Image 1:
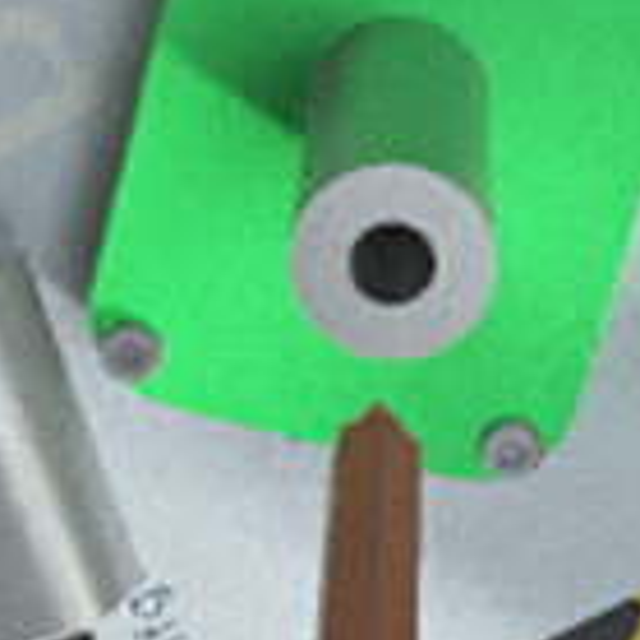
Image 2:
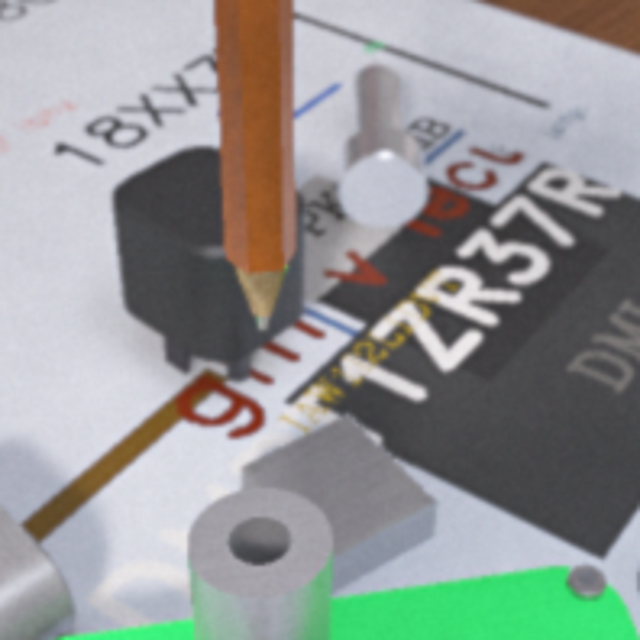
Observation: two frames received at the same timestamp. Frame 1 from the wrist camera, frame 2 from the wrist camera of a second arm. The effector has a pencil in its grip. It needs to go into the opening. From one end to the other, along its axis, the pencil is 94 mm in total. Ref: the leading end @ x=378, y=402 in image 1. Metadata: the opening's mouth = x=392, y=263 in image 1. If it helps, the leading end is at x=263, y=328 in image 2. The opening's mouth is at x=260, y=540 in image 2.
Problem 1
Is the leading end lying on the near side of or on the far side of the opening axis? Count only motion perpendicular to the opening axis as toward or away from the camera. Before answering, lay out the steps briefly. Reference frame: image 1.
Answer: Image 1: leading end at x=378, y=402, opening at x=392, y=263
Image 2: leading end at x=263, y=328, opening at x=260, y=540
Let g be the gap along the axis, d the offset away from image 1's camera, and s the offset to the right in image 1
s ≈ -0.6 mm
In image 1 it looks 10.7 mm out along the axis: 0.36 g + 0.93 d = 10.7
In image 2 it looks 22.8 mm out along the axis: 0.66 g - 0.24 d - 0.71 s = 22.8
Solving: g = 33.4 mm, d = -1.4 mm
Answer: near side

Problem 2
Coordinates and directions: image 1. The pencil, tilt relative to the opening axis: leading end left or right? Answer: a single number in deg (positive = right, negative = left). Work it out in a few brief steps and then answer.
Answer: Leading end at x=378, y=402
30 mm back along its center line: x=369, y=576
If it were straight, that would be at x=369, y=576
The difference has a component of 0.0 px right
At about 14.58 px/mm, that's 0.0 / 14.58 = 0.0 mm
Its tail end leans asin(0.0 / 30) = 0° that way
Answer: 0
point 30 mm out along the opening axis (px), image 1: x=385, y=401
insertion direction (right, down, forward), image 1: [-0.01, -0.37, 0.93]
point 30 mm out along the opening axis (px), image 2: x=253, y=359
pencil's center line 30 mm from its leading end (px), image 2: x=255, y=85
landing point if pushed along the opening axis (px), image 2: x=268, y=534
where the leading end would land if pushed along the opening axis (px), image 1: x=386, y=248
